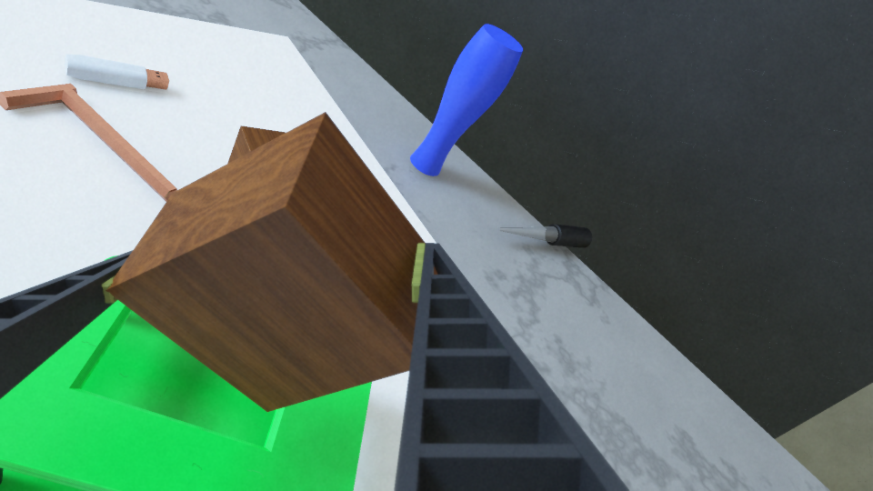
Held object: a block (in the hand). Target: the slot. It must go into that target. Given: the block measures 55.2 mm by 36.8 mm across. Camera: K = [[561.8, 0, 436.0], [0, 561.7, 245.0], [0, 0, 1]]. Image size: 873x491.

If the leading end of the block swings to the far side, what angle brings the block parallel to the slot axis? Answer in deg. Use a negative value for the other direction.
-4

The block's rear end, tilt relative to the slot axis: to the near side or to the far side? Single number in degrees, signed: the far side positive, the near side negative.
-4

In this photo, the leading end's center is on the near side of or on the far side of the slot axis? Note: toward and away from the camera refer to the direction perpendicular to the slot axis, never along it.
near side

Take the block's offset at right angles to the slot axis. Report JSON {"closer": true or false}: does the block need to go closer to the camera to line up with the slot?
{"closer": false}

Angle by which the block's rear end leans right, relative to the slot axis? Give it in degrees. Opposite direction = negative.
+32

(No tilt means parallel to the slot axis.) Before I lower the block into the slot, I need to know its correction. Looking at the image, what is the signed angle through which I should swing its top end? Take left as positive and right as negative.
32°

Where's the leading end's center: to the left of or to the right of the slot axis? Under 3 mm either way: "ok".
ok

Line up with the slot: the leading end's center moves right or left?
right

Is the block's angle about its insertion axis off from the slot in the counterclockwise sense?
Yes.

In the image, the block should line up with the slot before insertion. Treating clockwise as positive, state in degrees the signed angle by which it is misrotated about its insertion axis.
-2°
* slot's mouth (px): (201, 365)
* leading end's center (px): (220, 303)
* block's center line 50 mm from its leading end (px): (367, 244)
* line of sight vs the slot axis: 34°
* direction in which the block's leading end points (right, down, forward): [-0.87, 0.33, 0.38]
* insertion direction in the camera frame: [-0.48, 0.67, 0.57]
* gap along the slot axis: 41.5 mm
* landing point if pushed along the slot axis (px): (186, 382)
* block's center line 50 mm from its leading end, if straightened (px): (276, 169)
